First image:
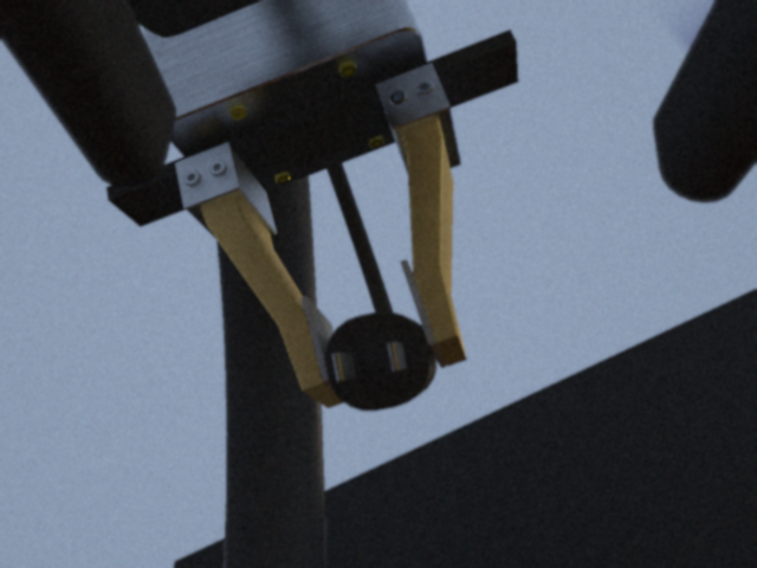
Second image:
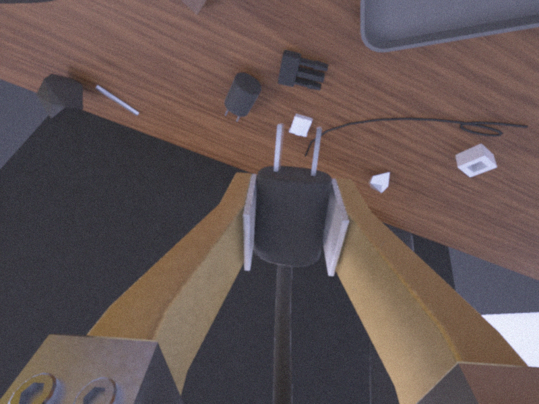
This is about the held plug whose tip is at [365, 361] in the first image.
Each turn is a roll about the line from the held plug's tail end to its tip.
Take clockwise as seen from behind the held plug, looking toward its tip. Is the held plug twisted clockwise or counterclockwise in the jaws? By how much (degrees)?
8 degrees counterclockwise
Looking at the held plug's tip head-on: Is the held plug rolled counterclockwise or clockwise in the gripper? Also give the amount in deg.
8 degrees clockwise
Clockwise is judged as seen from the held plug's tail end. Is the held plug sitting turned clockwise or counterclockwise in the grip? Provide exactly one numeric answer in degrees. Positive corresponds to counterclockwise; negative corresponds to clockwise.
8
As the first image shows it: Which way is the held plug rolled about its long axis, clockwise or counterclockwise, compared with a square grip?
Clockwise
